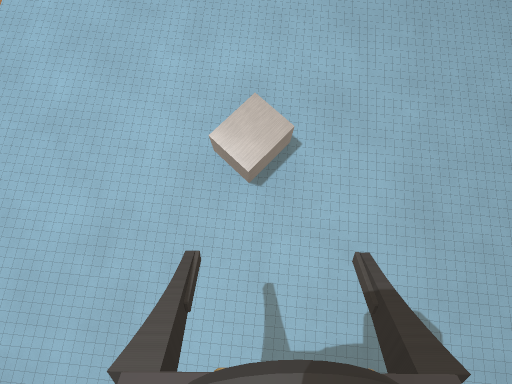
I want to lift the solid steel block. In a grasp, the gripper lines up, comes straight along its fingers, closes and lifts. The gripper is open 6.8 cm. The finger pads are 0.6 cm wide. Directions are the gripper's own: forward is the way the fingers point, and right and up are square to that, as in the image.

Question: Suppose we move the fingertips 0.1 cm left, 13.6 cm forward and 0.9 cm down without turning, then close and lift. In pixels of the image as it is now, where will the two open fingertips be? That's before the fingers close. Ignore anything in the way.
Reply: (226, 139) and (306, 139)

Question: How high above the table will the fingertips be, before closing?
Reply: 2.3 cm

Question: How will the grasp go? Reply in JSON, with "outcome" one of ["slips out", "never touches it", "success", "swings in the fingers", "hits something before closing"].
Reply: {"outcome": "hits something before closing"}
